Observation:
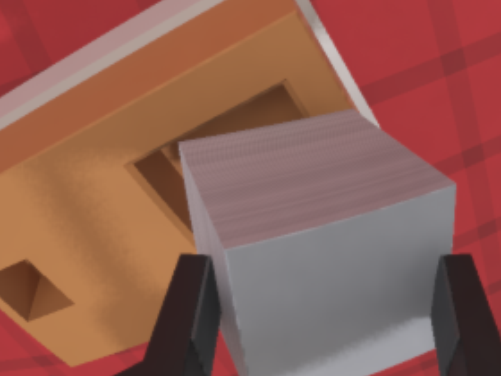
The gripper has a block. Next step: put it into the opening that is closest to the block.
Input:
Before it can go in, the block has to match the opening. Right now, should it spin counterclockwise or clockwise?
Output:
counterclockwise

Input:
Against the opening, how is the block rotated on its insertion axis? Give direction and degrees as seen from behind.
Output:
Clockwise 27°

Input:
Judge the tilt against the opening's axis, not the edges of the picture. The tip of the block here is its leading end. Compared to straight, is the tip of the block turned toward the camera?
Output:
No

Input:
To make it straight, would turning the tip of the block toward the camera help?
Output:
Yes

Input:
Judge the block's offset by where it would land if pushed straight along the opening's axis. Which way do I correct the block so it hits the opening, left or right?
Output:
left

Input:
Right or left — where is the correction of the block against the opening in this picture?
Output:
Left

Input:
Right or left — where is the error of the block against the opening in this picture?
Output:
Right

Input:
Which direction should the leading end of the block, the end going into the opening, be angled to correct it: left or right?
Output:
right

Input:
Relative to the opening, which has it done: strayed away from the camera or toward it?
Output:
toward

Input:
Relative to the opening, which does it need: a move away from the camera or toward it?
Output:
away
